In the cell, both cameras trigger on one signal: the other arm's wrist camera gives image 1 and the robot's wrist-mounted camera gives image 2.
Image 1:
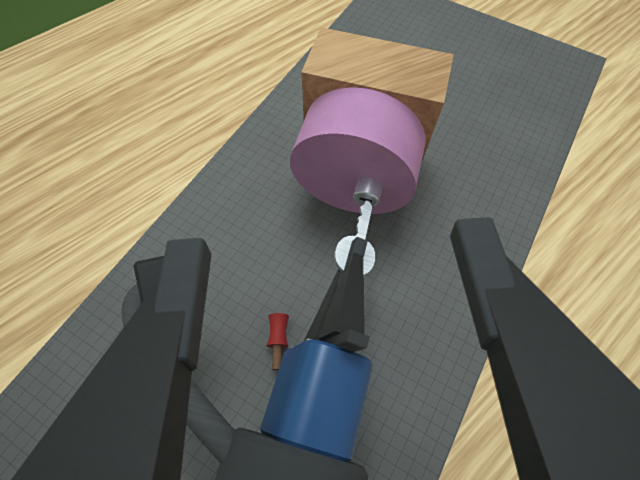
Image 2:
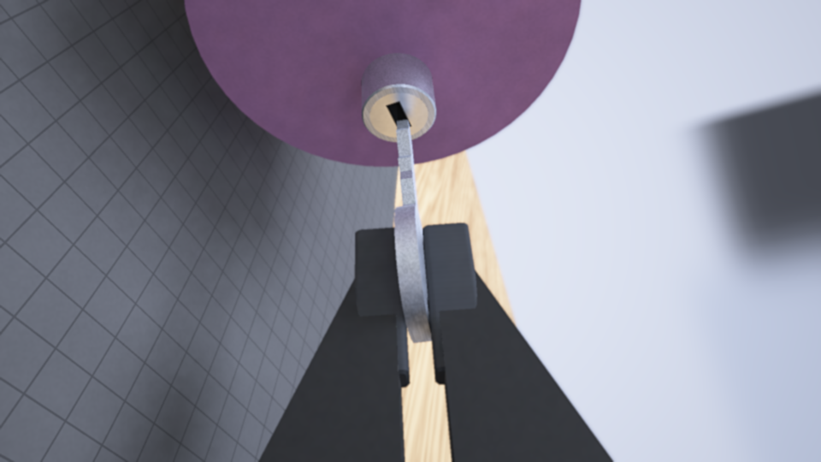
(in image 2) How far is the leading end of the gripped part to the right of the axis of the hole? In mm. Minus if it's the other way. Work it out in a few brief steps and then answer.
Leading end at (403, 124), hole at (399, 116)
Gap along the axis ≈ 1.7 mm
Pushed straight in, it lands at (402, 119)
Its miss has a component of 3.5 px right
Scale that way ≈ 4.26 px/mm
Offset = 3.5 / 4.26 = 0.8 mm
=> 0.8
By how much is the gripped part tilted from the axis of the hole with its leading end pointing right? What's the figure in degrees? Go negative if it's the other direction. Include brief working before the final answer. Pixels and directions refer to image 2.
Leading end at (403, 124)
50 mm back along its center line: (419, 324)
If it were straight, that would be at (416, 320)
The difference has a component of 2.5 px right
At about 5.66 px/mm, that's 2.5 / 5.66 = 0.4 mm
Its tail end leans asin(0.4 / 50) = 0° that way
=> 0
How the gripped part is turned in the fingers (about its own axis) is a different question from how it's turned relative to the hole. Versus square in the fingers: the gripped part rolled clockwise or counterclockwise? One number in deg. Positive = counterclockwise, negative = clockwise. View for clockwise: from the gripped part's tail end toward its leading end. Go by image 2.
5
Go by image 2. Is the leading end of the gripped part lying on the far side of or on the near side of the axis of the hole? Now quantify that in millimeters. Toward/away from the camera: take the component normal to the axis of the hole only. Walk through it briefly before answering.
Image 2: leading end at (403, 124), hole at (399, 116)
Image 1: leading end at (366, 202), hole at (365, 199)
Let g be the gap along the axis, d the offset away from image 2's camera, and s the offset to the right in image 2
s ≈ 0.8 mm
In image 2 it looks 1.9 mm out along the axis: 0.66 g + 0.75 d = 1.9
In image 1 it looks 1.2 mm across the axis (right is positive): 0.96 d + 0.26 s = 1.2
Solving: g = 1.7 mm, d = 1.0 mm
=> 1.0 mm to the far side
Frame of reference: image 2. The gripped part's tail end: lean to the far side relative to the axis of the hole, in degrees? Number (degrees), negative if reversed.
2
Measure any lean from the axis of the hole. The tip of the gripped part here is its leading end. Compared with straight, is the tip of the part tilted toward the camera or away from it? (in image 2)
The tip is tilted 2° toward the camera.
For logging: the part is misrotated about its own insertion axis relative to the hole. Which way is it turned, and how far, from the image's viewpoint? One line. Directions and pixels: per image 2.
clockwise 12 degrees
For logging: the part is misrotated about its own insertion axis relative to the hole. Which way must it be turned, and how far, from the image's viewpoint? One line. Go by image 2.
counterclockwise 12 degrees
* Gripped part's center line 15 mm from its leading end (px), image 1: (362, 221)
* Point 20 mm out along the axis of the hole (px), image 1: (358, 225)
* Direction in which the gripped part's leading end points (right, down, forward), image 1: [0.23, -0.87, 0.44]
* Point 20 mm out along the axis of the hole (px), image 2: (403, 180)
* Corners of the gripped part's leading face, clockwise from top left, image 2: (396, 121), (408, 119), (409, 126), (398, 128)
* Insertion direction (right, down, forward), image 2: [-0.06, -0.81, 0.58]
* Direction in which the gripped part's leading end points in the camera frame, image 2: [-0.07, -0.83, 0.55]
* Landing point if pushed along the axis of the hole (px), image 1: (367, 199)
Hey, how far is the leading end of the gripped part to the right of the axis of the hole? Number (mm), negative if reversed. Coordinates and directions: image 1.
1.2
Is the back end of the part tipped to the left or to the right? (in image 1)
right
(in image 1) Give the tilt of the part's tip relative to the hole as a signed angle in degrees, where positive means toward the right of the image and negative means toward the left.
-2°
